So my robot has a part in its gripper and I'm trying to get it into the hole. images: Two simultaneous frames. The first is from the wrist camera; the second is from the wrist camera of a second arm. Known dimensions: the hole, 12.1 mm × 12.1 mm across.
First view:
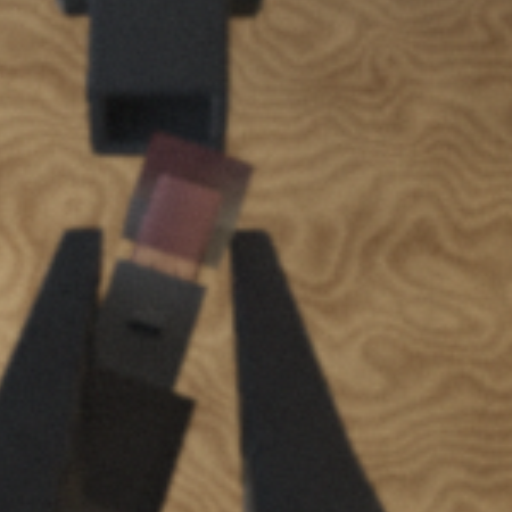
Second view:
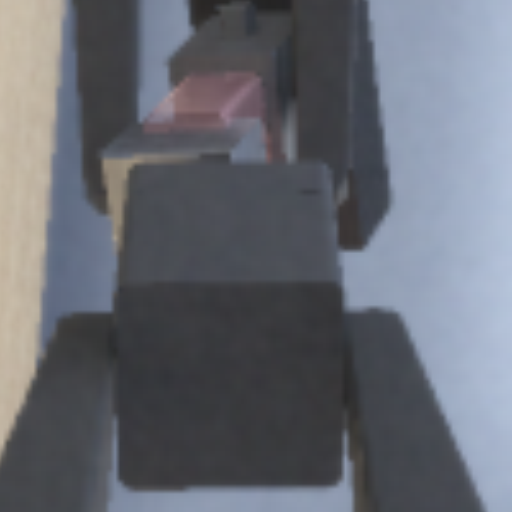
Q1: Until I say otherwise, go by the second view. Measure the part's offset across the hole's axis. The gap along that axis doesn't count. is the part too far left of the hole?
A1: yes
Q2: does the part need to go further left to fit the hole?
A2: no
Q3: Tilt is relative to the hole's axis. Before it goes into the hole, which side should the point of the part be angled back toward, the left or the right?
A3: It should be angled back toward the right.
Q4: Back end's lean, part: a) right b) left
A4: a
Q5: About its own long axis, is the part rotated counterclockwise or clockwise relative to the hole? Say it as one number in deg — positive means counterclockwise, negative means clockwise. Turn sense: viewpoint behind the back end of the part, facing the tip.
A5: -8
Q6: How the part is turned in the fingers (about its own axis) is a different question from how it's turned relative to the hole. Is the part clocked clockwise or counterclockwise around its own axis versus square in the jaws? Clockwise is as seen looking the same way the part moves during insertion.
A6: clockwise
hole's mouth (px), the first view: (158, 123)
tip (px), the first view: (197, 169)
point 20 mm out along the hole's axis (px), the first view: (155, 282)
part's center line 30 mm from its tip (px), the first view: (115, 413)
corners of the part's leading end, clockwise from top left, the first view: (156, 131), (252, 163), (236, 204), (145, 173)
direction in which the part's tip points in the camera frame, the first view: [0.27, -0.83, 0.49]
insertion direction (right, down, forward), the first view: [-0.01, -0.86, 0.51]
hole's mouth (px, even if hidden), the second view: (229, 255)
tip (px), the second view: (174, 219)
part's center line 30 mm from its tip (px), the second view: (271, 107)
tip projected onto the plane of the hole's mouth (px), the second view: (173, 249)
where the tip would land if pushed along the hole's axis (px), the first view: (197, 121)
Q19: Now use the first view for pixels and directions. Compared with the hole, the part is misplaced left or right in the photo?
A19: Right
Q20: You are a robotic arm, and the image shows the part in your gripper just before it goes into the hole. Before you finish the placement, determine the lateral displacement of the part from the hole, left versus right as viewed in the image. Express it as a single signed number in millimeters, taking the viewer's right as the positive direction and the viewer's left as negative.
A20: +5 mm
